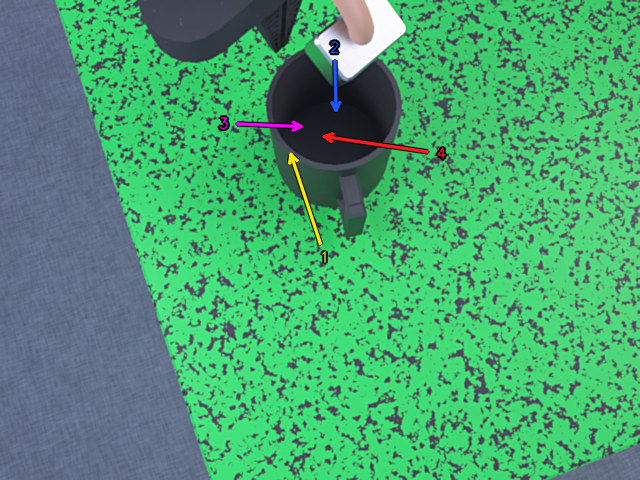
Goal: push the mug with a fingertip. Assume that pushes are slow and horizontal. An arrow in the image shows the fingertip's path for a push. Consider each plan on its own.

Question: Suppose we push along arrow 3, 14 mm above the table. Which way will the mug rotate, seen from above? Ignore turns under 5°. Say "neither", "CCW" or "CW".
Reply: CW

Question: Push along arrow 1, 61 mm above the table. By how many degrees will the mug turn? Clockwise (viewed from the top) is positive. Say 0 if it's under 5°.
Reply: 29
